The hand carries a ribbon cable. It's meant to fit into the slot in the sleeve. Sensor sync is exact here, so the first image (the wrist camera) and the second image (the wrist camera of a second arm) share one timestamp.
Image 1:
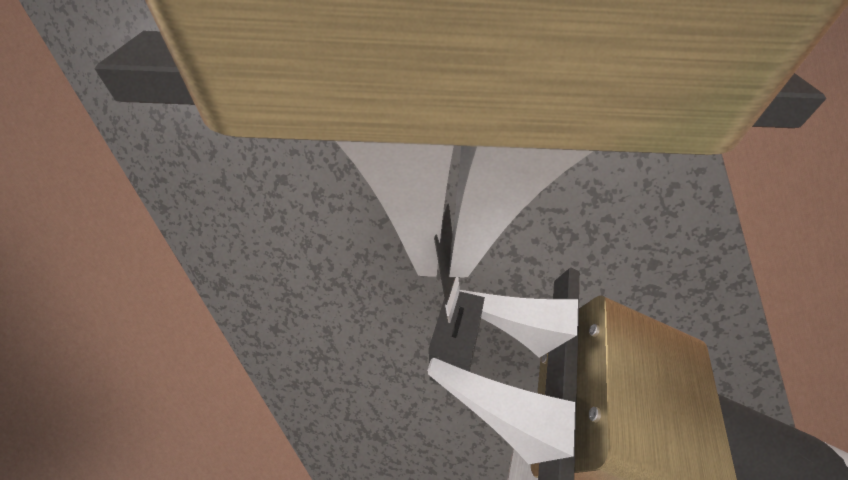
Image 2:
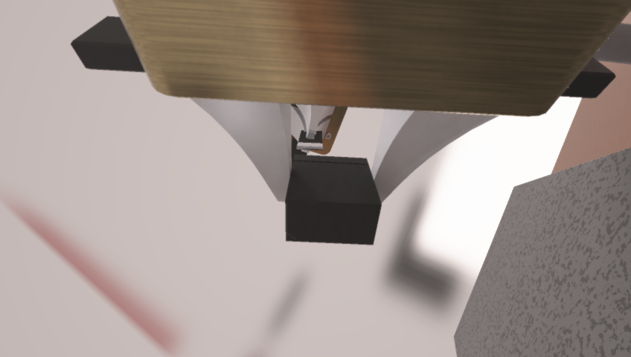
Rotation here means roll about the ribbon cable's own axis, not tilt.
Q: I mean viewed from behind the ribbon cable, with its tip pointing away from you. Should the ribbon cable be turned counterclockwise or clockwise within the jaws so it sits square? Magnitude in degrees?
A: 16.4 degrees counterclockwise

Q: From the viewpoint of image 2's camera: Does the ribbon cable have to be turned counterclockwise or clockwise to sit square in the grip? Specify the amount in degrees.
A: 16.4 degrees clockwise

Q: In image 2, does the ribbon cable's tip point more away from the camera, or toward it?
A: toward

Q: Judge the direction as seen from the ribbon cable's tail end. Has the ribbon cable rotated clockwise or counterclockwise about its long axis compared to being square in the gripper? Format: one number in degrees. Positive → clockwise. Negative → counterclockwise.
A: 16.4
